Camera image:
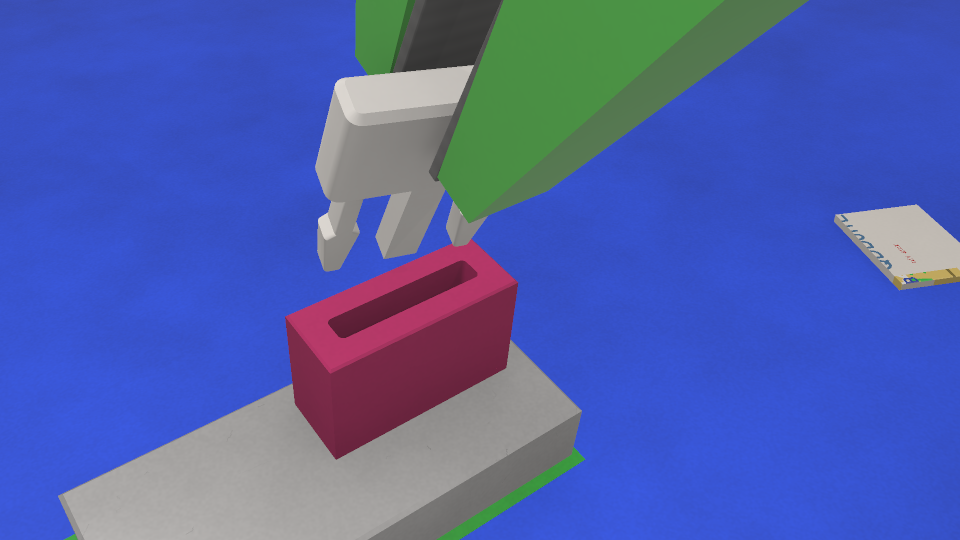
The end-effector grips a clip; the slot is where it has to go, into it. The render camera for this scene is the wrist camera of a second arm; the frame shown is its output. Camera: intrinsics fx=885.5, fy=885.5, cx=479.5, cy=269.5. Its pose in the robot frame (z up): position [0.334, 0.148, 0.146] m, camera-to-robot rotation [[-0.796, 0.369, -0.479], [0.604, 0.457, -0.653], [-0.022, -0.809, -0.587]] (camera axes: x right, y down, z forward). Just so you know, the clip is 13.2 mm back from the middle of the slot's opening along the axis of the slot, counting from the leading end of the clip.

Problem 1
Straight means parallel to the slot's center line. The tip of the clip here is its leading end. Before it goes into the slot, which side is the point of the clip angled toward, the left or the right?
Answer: It's angled toward the left.
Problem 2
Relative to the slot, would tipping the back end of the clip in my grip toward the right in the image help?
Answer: No
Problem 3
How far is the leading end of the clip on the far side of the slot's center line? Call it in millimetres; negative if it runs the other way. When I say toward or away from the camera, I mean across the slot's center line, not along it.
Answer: -2.0
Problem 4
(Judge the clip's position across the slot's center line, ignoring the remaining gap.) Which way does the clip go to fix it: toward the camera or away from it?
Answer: Away from the camera, 2.0 mm.
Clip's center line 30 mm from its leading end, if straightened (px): (396, 77)
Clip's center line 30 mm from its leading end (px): (445, 126)
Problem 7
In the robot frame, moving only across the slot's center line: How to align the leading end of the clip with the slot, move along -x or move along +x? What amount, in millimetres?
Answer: -x, 2.6 mm
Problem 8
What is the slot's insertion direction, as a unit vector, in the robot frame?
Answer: [0.00, -0.15, -0.99]
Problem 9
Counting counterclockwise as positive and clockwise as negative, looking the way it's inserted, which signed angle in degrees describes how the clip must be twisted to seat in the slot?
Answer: 12°
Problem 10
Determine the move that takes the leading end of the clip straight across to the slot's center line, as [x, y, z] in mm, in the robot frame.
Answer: [-2.6, -0.7, 0.1]
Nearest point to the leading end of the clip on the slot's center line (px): (406, 238)
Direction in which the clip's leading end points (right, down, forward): [-0.29, 0.49, 0.82]
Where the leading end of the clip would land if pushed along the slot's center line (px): (394, 305)
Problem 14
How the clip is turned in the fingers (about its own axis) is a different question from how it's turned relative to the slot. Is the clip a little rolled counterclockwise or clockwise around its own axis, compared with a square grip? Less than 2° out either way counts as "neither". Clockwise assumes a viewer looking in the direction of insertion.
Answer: Clockwise
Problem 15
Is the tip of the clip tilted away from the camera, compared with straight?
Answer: Yes
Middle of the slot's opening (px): (405, 297)
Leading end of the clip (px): (394, 246)
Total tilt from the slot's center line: 21°
